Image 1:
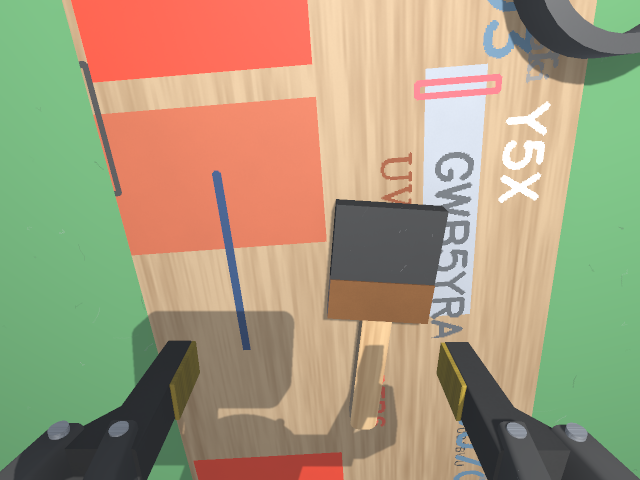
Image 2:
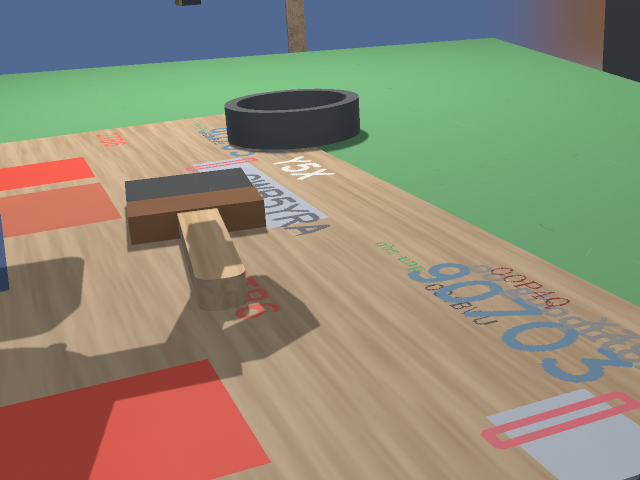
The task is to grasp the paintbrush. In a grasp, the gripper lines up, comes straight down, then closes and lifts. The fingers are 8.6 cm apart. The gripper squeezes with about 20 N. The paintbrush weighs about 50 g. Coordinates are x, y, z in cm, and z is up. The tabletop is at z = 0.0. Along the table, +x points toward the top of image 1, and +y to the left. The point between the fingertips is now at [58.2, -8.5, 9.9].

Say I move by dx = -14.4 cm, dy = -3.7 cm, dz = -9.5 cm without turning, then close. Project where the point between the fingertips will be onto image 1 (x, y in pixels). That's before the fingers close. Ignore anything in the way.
[370, 436]

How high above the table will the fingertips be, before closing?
0.4 cm

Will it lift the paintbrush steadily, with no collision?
No.

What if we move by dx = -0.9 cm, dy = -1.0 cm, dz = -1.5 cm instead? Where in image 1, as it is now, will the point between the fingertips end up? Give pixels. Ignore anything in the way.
[342, 352]

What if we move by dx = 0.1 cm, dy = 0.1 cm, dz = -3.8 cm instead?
[316, 300]

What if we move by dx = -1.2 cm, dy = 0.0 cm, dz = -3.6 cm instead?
[318, 328]

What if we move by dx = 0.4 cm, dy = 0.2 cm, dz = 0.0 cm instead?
[313, 348]
